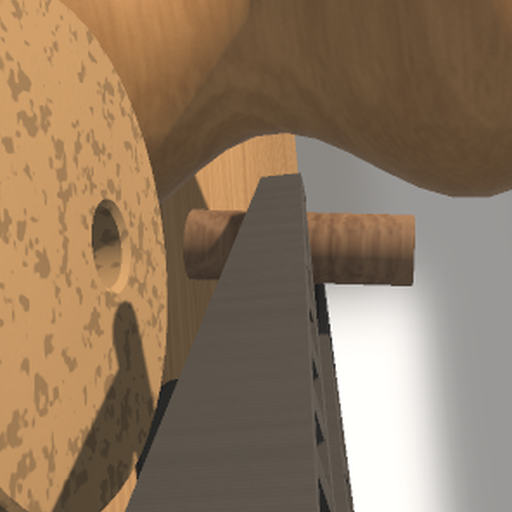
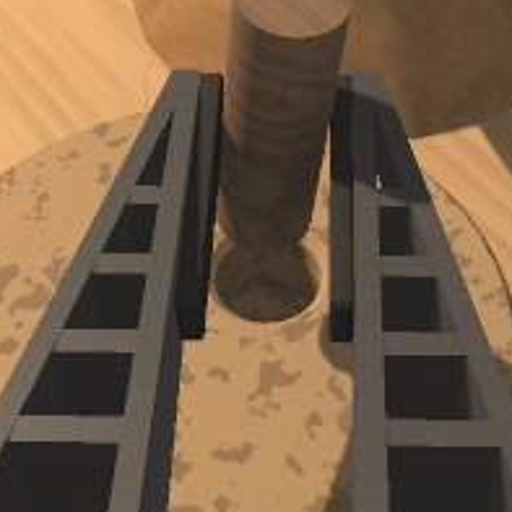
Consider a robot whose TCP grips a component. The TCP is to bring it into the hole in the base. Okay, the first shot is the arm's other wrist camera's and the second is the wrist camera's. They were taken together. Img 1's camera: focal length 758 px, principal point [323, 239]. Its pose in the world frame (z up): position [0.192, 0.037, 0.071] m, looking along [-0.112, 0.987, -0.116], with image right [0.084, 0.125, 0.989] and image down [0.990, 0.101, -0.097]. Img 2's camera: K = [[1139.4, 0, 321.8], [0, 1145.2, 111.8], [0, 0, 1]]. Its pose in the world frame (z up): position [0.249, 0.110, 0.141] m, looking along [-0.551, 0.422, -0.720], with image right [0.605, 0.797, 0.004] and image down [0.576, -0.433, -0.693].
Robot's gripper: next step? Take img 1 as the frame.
Tilt the component's tail end 7° toward the top of the picture, pivoting on its leading end. Move the component 1.0 mm toward the top of the picture and 1.0 mm further from the camera. Then push it straight in.
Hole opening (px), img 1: [112, 246]
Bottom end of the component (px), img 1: [192, 244]
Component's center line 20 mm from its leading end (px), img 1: [314, 247]
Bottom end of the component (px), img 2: [263, 212]
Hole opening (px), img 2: [268, 272]
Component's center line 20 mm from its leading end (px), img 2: [278, 101]
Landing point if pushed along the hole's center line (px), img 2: [267, 282]
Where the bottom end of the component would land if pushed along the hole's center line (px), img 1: [110, 252]
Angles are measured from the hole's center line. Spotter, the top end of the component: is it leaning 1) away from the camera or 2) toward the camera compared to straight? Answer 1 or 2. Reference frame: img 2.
2
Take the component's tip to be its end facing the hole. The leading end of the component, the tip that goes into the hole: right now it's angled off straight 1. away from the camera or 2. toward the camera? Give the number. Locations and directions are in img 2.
1
